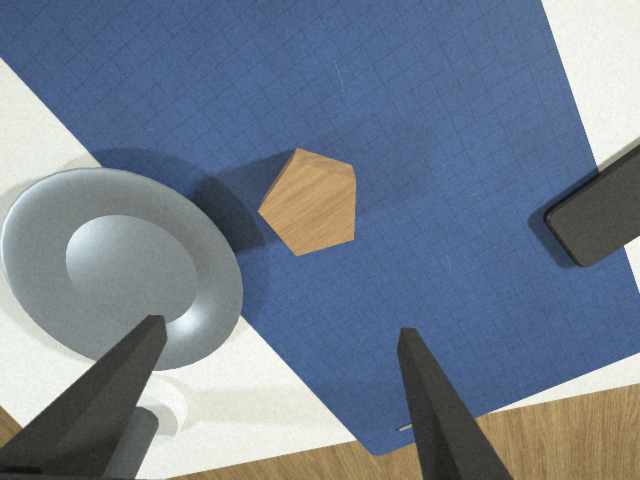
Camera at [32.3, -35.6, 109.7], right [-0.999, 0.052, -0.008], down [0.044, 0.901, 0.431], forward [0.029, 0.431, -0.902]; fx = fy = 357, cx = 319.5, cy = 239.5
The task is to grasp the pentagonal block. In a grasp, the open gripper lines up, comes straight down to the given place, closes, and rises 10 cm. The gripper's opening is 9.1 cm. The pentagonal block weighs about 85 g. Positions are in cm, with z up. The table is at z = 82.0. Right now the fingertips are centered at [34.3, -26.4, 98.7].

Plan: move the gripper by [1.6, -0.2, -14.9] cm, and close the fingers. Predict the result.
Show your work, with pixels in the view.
Open fingertips: [221, 198] and [340, 204]
Their height above the table: 1.8 cm
Way in: a finger hits the pentagonal block at [342, 209].
Answer: A finger hits the pentagonal block on the way in.

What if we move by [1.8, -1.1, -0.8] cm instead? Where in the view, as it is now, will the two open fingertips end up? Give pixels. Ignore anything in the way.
[122, 292] and [350, 304]

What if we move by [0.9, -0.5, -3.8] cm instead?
[175, 267] and [364, 276]
